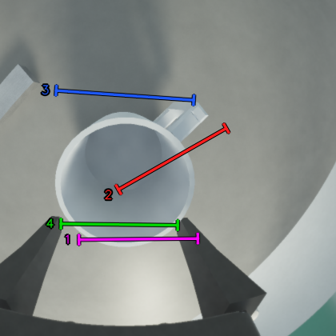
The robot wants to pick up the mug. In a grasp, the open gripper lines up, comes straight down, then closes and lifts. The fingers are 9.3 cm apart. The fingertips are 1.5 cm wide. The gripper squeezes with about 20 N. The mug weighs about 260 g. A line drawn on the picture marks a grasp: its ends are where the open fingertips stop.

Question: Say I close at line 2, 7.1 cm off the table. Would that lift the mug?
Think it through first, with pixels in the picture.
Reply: Open fingertips: (118, 189) and (226, 128)
Way in: clear.
The fingers overlap it by 2.6 cm from their tips.
Width at the pads: 0.6 cm
Once gripped, the pads press on it head-on.
Weight: about 260 g
Center of mass: (128, 159), 3.6 cm horizontally from the middle of where it's gripped
The pads can hold that.
Answer: Yes.
